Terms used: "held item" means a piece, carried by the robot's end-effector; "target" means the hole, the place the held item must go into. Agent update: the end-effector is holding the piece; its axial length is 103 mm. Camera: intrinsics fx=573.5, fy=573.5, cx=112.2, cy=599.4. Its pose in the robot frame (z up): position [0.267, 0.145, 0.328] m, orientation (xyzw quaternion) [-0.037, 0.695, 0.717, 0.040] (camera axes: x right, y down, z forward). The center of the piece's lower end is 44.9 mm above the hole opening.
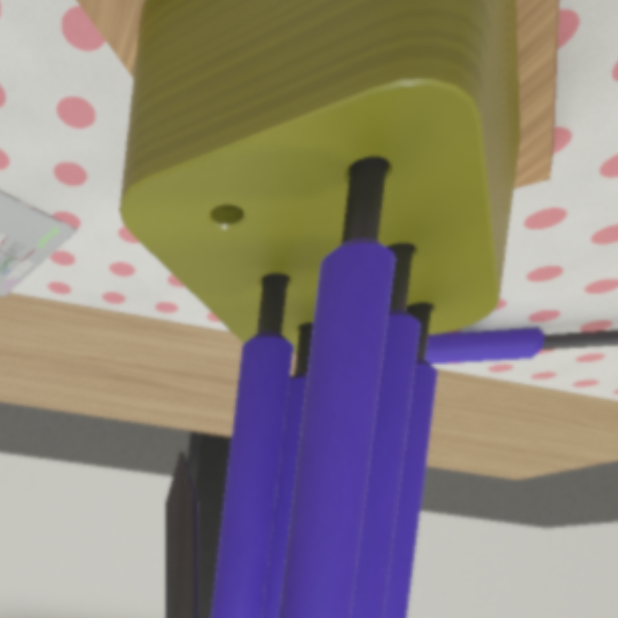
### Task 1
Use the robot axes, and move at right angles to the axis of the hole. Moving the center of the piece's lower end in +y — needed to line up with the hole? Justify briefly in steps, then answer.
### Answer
Move right ≈ 3.0 mm, along [-0.99, -0.11, 0.00]
Move away from the camera ≈ 13.6 mm, along [-0.11, 0.99, 0.00]
y: 3.0 × -0.11 + 13.6 × 0.99 = 13.1 mm
So: Yes

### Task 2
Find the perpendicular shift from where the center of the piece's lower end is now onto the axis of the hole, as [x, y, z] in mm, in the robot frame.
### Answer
[-4.5, 13.2, 0.0]

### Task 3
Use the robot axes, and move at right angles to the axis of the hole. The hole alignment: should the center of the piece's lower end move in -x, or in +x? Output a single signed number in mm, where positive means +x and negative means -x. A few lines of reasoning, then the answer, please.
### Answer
Move right ≈ 3.0 mm, along [-0.99, -0.11, 0.00]
Move away from the camera ≈ 13.6 mm, along [-0.11, 0.99, 0.00]
x: 3.0 × -0.99 + 13.6 × -0.11 = -4.5 mm
So: -4.5

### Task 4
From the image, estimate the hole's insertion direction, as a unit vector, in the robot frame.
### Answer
[0.00, 0.00, -1.00]

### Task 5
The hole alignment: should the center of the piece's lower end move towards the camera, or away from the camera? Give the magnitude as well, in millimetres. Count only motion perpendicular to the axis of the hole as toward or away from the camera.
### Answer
Away, 13.6 mm

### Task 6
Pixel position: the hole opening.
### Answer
(226, 217)

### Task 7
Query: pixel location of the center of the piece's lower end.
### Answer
(181, 452)

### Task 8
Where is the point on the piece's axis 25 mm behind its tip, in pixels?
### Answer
(181, 612)

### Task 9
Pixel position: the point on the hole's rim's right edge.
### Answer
(243, 217)

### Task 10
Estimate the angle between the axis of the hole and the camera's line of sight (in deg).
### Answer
58 deg

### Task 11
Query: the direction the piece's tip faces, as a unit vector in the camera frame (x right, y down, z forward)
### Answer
[0.00, -1.00, 0.00]

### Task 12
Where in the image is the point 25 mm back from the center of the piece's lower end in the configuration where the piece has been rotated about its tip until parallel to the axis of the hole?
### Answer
(163, 611)

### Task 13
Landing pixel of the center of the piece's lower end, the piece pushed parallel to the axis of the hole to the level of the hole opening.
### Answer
(214, 159)

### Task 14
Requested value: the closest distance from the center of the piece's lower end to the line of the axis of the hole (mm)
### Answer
13.9 mm
